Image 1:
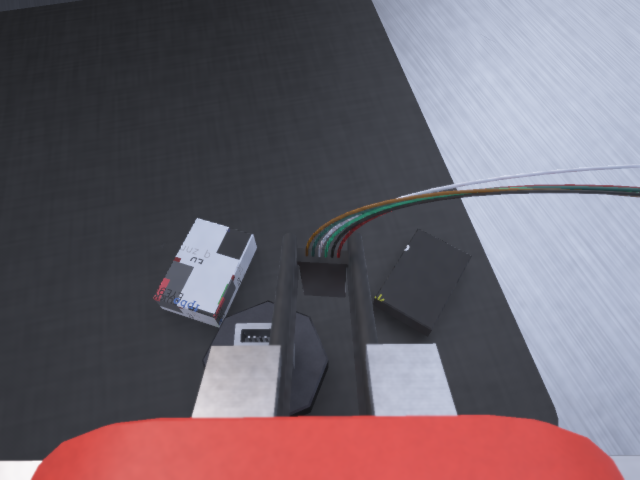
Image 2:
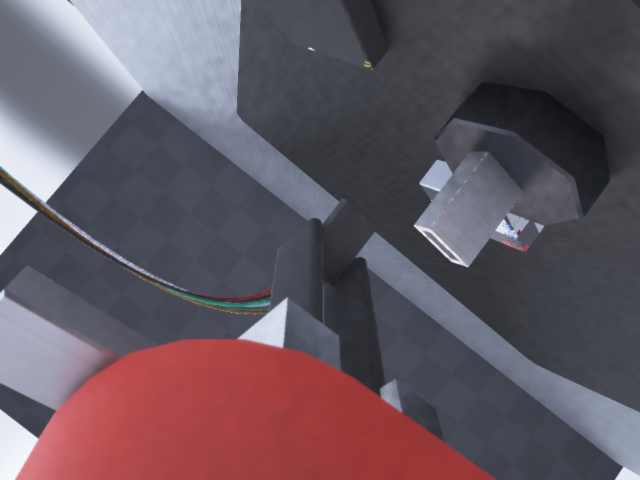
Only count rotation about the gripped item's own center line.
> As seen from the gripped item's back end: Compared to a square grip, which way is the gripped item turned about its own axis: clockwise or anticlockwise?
Clockwise
